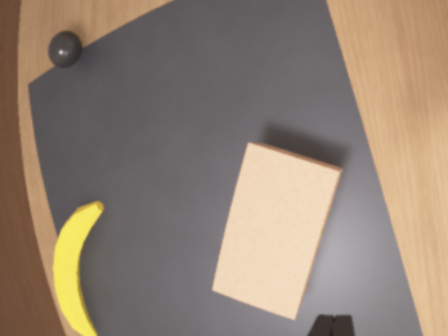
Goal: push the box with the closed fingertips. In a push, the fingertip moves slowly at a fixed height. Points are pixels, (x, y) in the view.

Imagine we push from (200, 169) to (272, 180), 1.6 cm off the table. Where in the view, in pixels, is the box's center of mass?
(276, 229)

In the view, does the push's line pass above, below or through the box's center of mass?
Above it

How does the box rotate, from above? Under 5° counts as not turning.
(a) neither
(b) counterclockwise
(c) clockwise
c
